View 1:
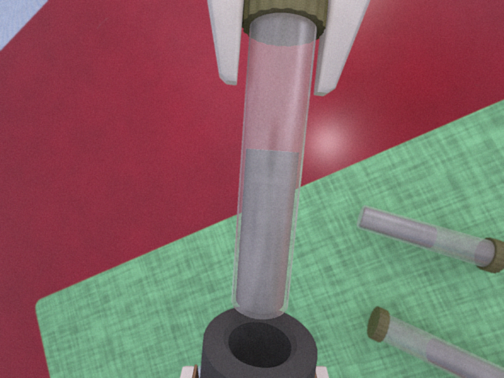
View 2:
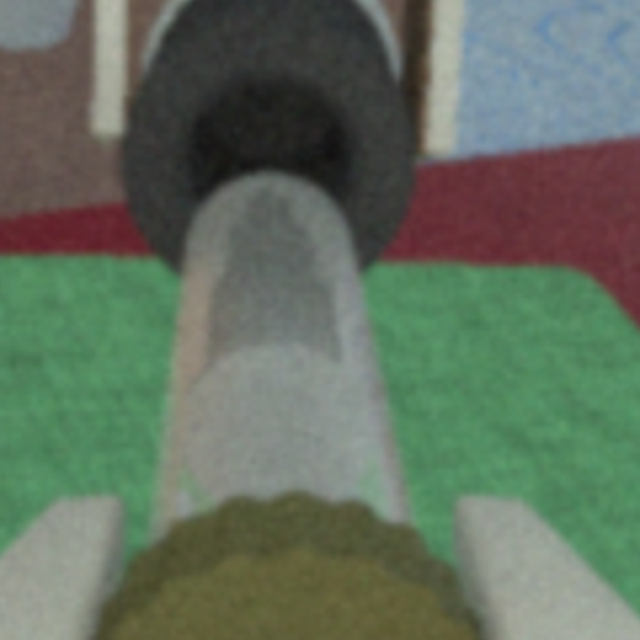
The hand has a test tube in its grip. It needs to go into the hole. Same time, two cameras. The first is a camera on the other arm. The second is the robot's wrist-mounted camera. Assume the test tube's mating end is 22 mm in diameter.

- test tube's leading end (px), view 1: (259, 302)
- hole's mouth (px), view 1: (260, 337)
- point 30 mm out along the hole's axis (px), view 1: (269, 257)
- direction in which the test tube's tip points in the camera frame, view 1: [-0.08, 0.99, 0.15]
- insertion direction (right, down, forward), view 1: [-0.10, 0.99, 0.12]
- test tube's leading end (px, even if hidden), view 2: (269, 253)
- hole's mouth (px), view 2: (268, 168)
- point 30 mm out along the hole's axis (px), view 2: (264, 237)
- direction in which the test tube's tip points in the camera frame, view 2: [-0.03, -0.40, 0.92]
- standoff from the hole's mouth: 7.5 mm
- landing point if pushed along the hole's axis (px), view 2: (269, 235)
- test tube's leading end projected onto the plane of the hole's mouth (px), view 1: (257, 320)
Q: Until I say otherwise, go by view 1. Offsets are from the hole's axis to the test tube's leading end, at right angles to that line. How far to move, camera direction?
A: 9.3 mm toward the camera.
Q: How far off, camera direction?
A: 9.3 mm too far from the camera.
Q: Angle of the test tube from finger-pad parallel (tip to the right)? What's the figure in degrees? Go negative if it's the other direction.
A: +1
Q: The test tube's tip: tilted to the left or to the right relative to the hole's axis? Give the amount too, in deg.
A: 1° right
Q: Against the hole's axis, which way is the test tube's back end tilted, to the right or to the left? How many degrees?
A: 1° left
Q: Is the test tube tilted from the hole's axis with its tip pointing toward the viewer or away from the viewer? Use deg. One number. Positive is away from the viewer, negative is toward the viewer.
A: +2
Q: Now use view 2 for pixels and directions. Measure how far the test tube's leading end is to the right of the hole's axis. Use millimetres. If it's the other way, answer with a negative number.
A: +0.6
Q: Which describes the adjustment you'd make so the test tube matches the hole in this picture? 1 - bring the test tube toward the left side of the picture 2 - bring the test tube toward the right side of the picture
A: 1
